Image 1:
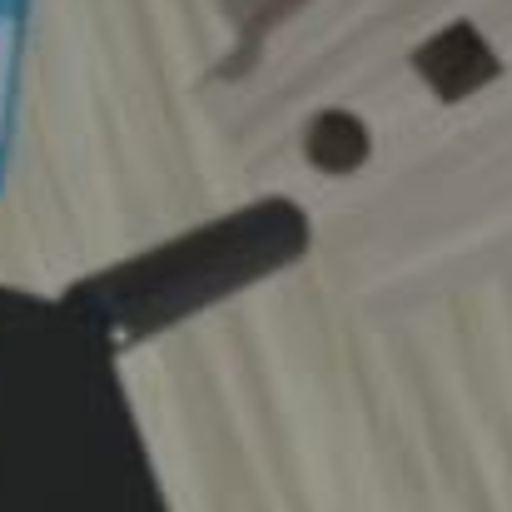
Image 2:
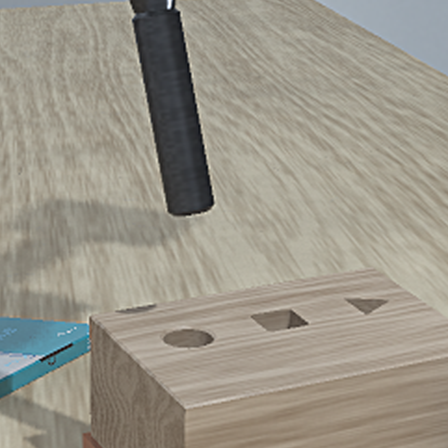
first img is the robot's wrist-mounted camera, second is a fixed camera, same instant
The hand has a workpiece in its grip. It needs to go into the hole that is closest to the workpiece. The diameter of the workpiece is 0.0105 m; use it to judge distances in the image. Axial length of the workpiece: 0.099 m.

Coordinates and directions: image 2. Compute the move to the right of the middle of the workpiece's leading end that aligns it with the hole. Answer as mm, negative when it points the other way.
-0.7
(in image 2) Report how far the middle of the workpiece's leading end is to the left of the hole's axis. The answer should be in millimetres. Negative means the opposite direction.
-0.7
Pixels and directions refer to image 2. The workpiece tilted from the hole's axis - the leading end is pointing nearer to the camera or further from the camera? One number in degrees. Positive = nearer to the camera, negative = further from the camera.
13
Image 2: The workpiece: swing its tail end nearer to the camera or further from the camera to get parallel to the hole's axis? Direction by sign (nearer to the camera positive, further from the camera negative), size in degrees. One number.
13
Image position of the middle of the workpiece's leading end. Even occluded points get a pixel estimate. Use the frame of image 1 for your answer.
[282, 228]
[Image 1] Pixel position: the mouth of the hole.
[333, 142]
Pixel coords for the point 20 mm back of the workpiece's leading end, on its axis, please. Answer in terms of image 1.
[203, 266]
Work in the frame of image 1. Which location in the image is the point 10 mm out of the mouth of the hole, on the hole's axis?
[316, 168]
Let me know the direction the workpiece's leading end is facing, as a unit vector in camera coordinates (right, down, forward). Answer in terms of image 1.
[0.68, -0.29, 0.67]
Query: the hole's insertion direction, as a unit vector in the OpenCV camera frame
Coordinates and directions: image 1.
[0.48, -0.49, 0.73]
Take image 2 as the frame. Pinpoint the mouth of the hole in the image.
[188, 336]
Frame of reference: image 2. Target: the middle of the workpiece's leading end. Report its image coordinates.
[192, 212]
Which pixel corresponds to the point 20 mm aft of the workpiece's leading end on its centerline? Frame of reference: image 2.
[175, 123]
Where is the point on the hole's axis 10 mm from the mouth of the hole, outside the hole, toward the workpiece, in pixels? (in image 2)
[188, 295]
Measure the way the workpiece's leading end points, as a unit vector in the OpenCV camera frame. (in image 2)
[0.17, 0.98, 0.14]
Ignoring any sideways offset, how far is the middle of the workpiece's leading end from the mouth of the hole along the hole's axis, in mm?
29.9 mm
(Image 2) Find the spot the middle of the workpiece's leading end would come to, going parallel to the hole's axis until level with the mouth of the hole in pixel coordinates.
[191, 337]
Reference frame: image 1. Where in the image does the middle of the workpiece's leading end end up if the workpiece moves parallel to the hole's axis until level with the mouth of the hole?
[338, 146]
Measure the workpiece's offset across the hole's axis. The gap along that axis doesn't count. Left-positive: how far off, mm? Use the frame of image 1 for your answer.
-0.9 mm
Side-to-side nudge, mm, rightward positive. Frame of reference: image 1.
-0.9 mm
